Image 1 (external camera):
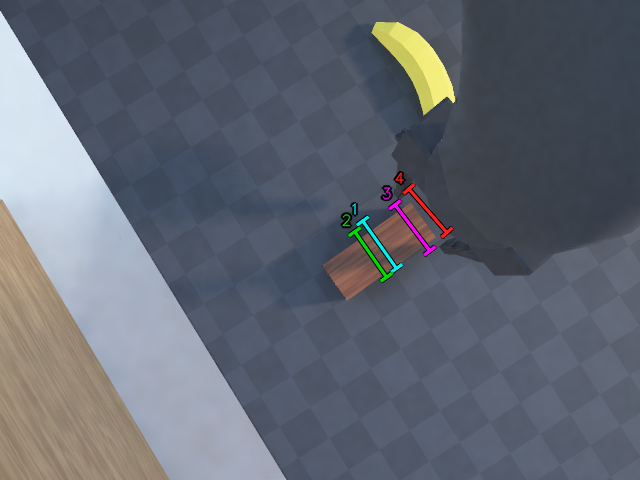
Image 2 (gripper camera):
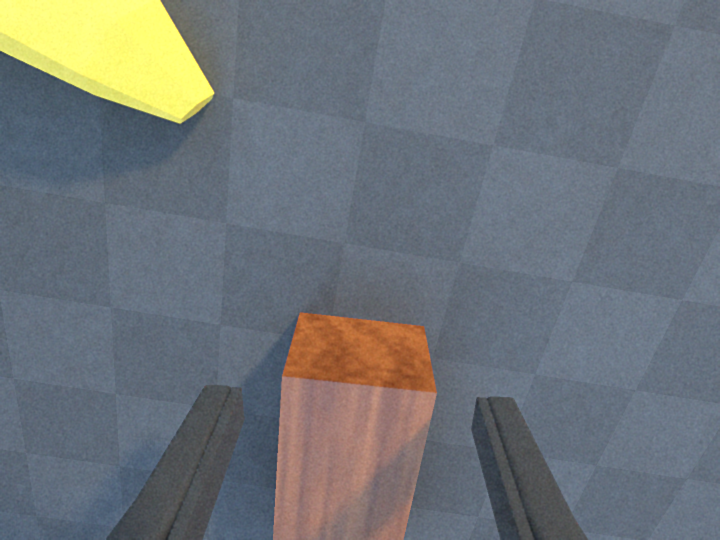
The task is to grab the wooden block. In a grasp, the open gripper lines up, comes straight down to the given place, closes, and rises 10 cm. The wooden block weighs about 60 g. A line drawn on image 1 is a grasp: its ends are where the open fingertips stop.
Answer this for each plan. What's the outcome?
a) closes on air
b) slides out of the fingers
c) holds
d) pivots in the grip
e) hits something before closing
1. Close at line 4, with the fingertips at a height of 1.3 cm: a
